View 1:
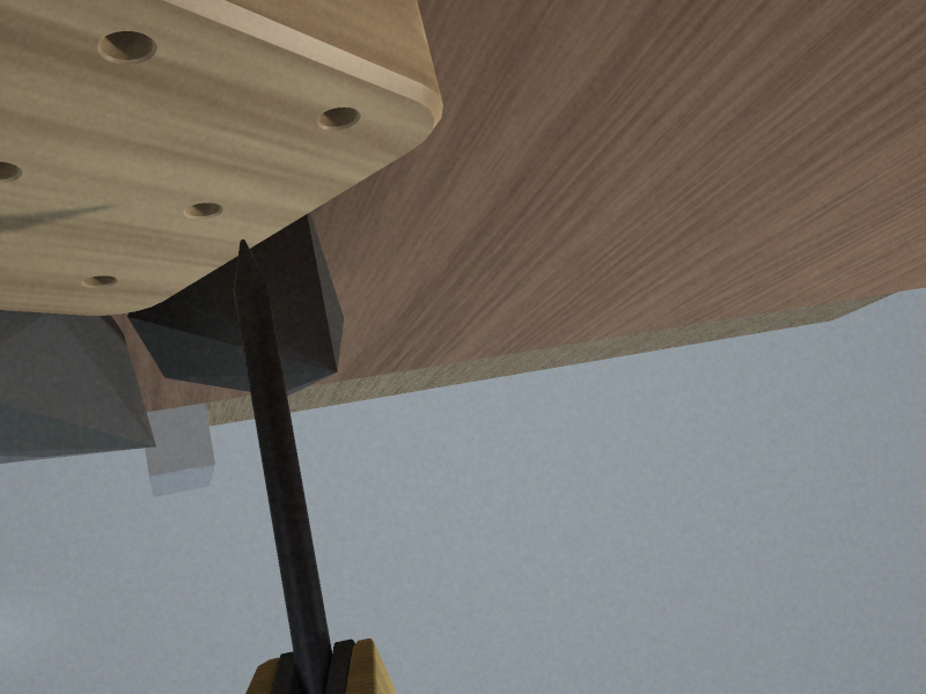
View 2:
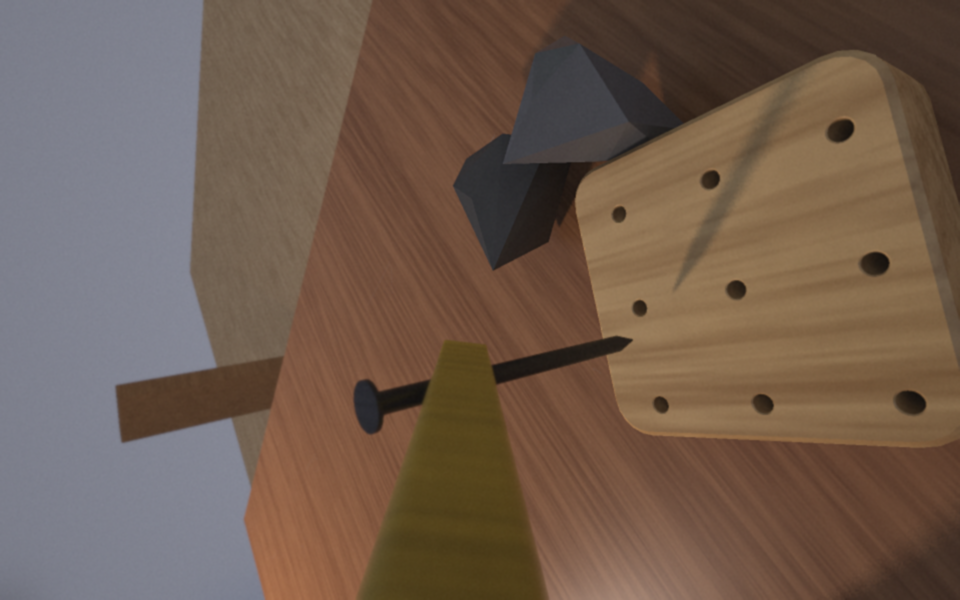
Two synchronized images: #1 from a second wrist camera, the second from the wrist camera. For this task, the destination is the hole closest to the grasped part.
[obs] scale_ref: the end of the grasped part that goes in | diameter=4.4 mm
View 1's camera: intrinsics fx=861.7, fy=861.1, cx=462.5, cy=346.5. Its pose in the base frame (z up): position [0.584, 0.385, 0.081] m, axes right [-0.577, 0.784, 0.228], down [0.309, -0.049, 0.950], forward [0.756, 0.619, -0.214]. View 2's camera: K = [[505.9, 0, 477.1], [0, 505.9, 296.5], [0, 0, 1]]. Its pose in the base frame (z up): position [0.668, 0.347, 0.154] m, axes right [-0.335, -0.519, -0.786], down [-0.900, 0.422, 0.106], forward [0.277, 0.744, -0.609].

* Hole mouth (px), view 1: x=203, y=211
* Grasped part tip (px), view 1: x=242, y=240
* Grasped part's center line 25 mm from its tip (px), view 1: x=274, y=426
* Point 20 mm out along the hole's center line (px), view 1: x=227, y=347
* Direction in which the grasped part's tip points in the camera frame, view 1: [-0.21, -0.95, 0.22]
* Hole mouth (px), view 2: x=639, y=307
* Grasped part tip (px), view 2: x=632, y=340
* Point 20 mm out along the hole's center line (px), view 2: x=594, y=317
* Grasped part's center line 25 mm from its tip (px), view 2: x=571, y=355
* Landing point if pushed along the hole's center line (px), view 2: x=648, y=335
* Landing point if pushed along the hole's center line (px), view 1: x=232, y=185
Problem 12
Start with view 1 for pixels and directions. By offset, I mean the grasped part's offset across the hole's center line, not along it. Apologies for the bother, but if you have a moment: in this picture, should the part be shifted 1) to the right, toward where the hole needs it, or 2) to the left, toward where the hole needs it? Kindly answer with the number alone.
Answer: 2
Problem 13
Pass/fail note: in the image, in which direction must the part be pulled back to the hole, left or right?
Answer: Left
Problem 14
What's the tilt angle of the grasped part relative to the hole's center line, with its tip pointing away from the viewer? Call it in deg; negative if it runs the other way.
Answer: 0
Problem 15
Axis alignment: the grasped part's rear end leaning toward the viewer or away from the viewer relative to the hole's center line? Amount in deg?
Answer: 0°
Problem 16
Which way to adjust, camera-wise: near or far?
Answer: Far.
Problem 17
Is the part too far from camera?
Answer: No
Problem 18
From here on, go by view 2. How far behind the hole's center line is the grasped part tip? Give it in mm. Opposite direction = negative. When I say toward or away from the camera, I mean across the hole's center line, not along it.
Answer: -0.7
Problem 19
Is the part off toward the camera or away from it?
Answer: toward
